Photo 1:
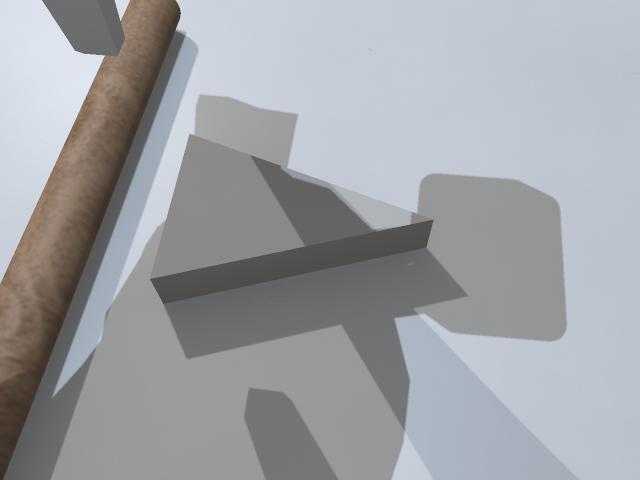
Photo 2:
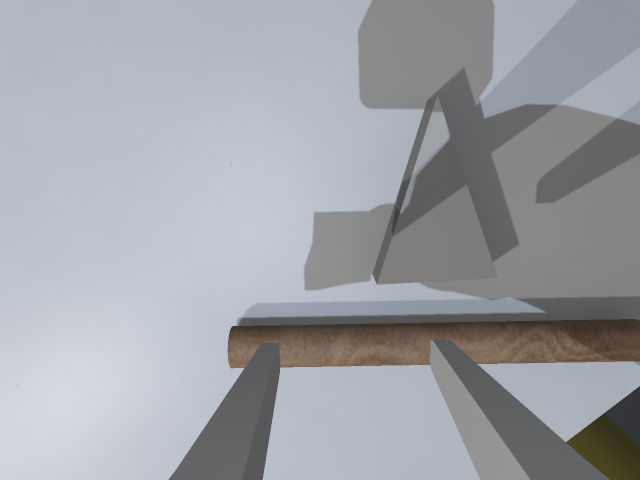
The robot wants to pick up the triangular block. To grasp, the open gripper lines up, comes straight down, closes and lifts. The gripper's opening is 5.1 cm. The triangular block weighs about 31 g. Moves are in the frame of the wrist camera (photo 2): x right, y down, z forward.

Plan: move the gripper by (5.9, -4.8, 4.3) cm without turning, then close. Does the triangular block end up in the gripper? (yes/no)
no
